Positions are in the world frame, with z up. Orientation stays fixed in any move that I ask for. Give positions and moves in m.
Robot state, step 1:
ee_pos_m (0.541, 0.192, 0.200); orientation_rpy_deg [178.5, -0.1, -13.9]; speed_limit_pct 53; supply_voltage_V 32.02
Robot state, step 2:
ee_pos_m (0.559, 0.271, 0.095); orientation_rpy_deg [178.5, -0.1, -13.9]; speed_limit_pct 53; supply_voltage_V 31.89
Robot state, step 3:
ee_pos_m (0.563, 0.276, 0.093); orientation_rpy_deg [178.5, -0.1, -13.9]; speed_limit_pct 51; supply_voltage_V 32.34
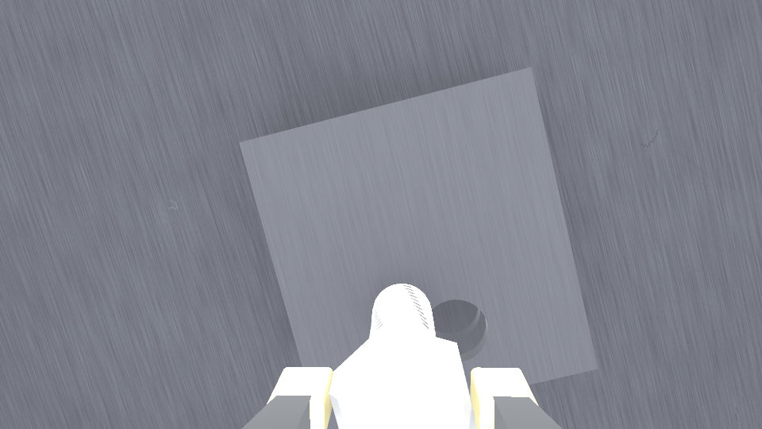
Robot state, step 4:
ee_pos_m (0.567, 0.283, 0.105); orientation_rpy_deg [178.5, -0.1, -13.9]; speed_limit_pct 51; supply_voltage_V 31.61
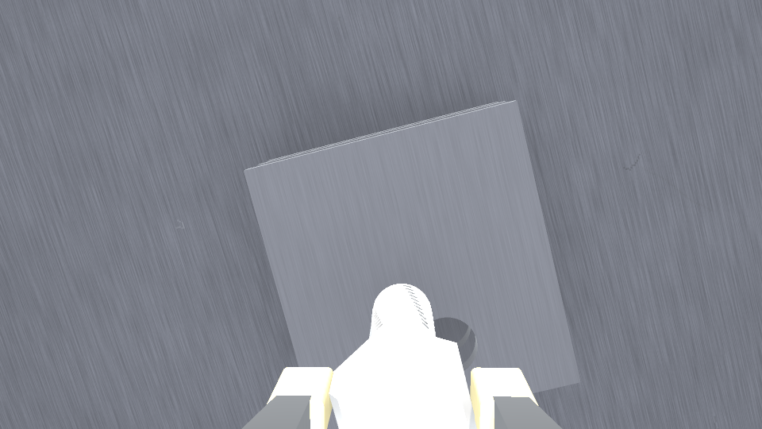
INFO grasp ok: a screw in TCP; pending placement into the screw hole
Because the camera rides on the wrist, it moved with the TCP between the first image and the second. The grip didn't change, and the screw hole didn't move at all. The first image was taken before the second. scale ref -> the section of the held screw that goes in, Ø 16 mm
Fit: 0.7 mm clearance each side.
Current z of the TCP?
0.105
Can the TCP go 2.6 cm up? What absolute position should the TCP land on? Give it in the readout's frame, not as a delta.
(0.567, 0.283, 0.131)
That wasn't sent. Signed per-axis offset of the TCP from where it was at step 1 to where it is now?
(0.026, 0.091, -0.095)
